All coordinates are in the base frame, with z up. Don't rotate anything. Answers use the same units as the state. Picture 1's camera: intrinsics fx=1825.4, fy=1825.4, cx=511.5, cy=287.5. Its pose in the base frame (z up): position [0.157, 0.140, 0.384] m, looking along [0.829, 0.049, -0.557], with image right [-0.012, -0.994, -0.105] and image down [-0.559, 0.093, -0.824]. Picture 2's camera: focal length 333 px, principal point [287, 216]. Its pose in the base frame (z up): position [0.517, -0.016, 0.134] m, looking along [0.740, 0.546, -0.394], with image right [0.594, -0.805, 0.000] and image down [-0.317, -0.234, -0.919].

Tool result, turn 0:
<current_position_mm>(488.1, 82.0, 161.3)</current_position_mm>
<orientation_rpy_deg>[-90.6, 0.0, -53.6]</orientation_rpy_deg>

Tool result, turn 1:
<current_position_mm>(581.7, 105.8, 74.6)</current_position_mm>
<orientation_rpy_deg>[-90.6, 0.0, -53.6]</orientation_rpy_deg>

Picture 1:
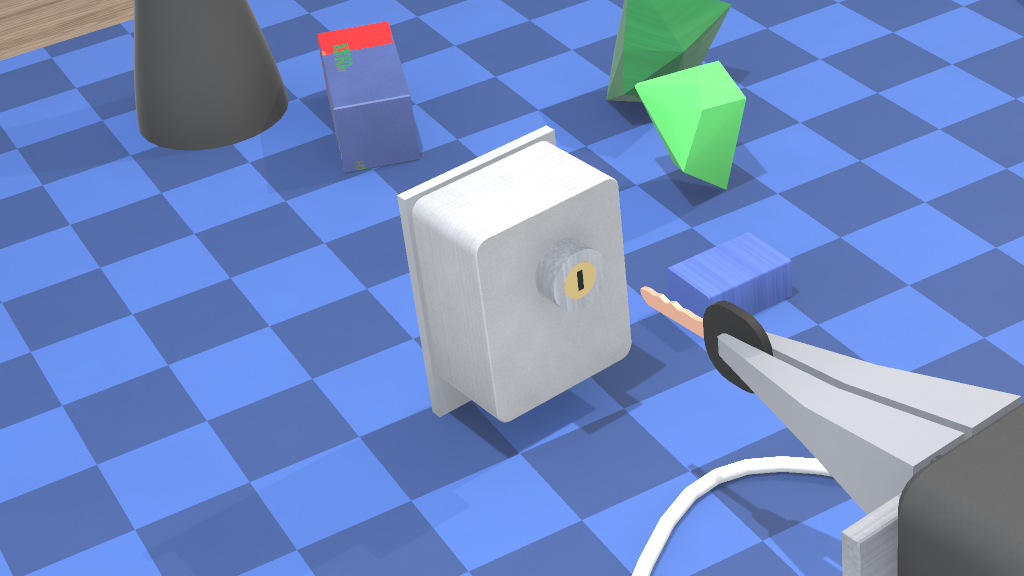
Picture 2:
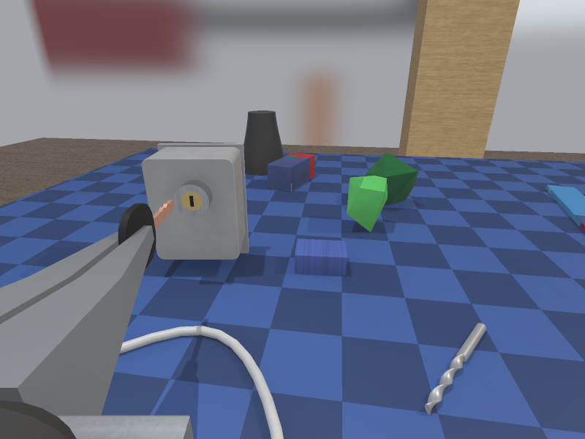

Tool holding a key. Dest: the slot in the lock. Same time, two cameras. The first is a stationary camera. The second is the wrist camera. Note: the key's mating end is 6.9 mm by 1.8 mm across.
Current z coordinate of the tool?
74.6

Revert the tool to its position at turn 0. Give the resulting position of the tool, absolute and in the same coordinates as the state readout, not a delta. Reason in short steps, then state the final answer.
Now at (581.7, 105.8, 74.6)
Move by (-93.6, -23.8, 86.7)
x: 581.7 - 93.6 = 488.1
y: 105.8 - 23.8 = 82.0
z: 74.6 + 86.7 = 161.3
Answer: (488.1, 82.0, 161.3)

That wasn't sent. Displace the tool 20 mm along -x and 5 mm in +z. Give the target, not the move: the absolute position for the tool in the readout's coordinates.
(561.7, 105.8, 79.6)

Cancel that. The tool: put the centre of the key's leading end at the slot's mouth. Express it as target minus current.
(25.9, 18.8, -11.7)
